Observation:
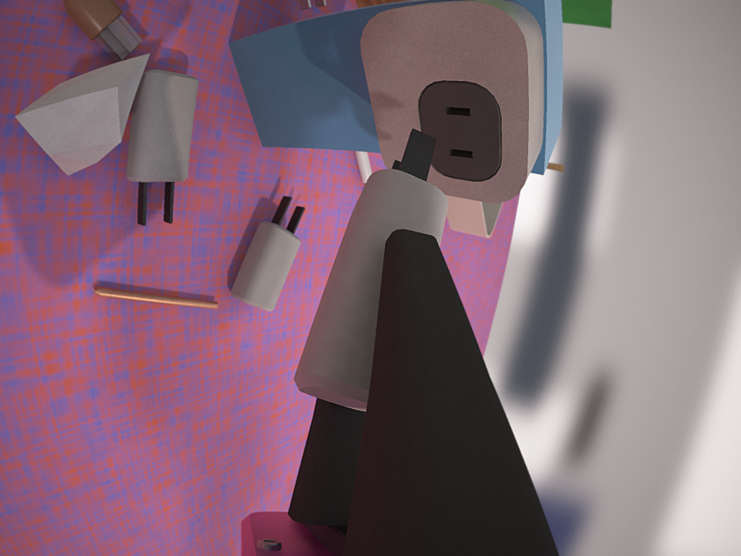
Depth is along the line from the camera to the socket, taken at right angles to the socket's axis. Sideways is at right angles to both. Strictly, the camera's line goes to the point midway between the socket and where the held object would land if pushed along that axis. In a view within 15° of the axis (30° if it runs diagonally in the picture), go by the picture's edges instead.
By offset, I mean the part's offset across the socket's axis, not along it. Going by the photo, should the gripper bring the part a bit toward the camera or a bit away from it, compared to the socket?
A bit toward the camera, 4.5 mm.

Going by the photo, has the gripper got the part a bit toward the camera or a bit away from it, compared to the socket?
A bit away from the camera, 4.5 mm.

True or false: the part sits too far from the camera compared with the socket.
True

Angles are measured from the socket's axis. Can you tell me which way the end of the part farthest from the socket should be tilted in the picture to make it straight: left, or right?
Left

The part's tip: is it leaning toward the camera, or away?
toward

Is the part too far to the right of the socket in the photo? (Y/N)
N

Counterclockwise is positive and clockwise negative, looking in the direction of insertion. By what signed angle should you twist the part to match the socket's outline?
+35°

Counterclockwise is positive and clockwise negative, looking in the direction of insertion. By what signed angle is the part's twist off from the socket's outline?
-35°

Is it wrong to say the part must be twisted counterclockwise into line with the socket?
No
